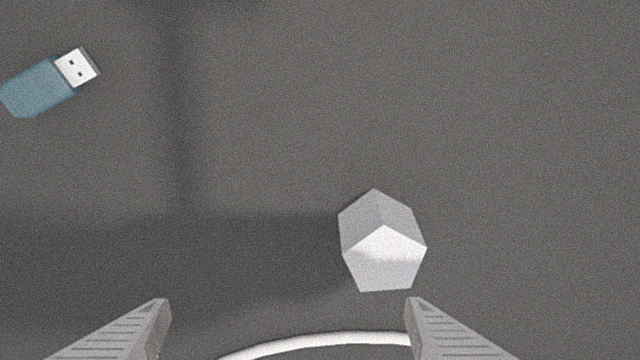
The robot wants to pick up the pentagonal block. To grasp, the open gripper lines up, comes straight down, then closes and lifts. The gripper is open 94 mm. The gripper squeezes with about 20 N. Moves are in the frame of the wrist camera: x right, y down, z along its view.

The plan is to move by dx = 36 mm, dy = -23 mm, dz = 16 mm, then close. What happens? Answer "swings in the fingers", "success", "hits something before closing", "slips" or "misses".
success

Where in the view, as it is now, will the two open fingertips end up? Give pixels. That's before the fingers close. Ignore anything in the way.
(265, 246) and (479, 245)

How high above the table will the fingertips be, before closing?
31 mm
